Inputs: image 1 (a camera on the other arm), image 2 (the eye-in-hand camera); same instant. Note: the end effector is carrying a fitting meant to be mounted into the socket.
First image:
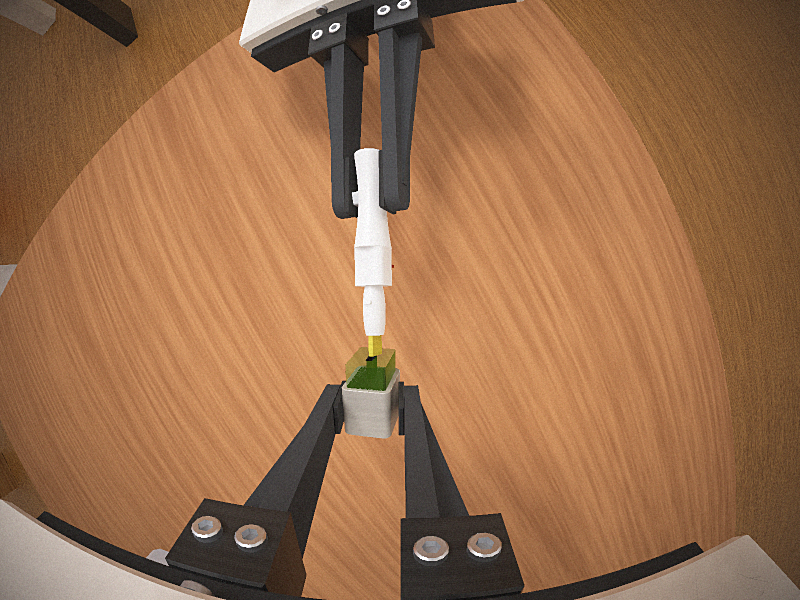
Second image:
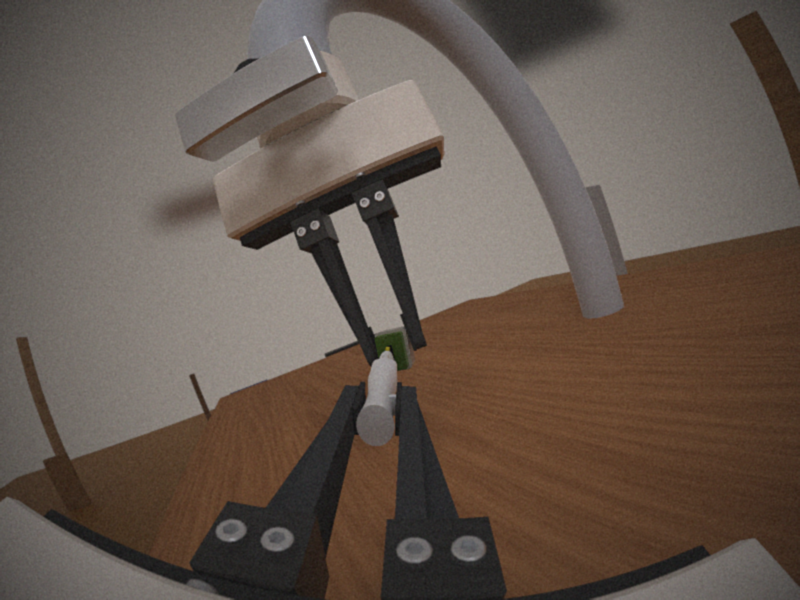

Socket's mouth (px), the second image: [391, 353]
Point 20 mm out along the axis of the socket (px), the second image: [383, 359]
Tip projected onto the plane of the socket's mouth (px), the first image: [375, 357]
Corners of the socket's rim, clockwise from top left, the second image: [387, 346], [391, 345], [394, 359], [390, 360]
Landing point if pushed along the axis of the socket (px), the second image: [388, 353]

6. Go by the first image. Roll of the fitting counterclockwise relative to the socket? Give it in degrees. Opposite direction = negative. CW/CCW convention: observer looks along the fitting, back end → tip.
-12
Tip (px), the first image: [375, 355]
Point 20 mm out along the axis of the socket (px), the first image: [370, 295]

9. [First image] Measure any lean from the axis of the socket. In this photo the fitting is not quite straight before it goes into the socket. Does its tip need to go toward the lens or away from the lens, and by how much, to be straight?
Away from the lens, 13°
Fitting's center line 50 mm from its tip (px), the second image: [379, 402]
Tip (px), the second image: [387, 353]
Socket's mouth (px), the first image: [371, 356]
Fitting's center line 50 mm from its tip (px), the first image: [372, 200]

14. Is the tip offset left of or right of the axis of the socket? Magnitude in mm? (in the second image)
Left, 1.4 mm

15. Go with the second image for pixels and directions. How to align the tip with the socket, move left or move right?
Right
